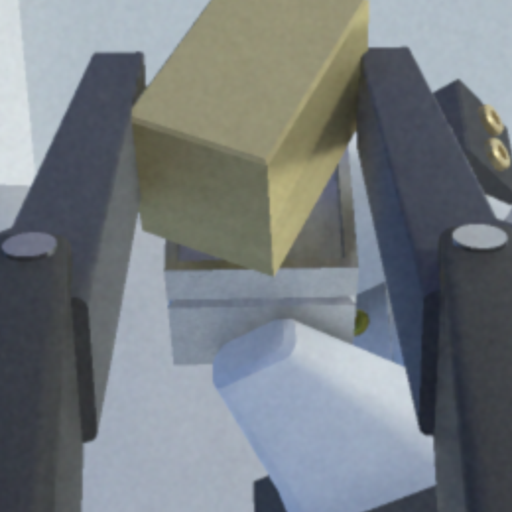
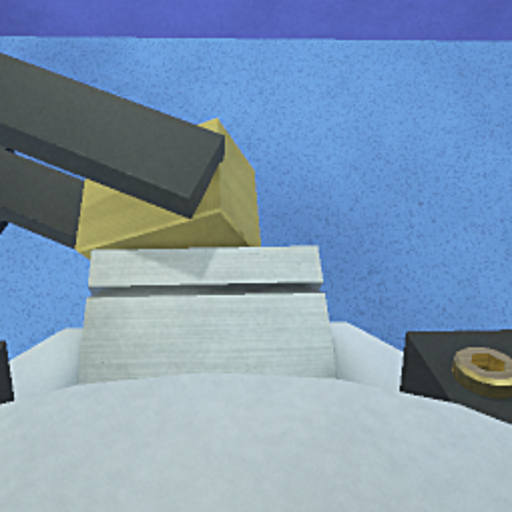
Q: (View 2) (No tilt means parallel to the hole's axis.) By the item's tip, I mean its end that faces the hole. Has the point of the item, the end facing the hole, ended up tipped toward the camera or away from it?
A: Toward the camera
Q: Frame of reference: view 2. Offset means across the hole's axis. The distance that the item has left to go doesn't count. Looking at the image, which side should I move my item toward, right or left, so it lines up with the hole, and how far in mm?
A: Right, 6.7 mm
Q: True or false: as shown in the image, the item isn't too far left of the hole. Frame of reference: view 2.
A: False
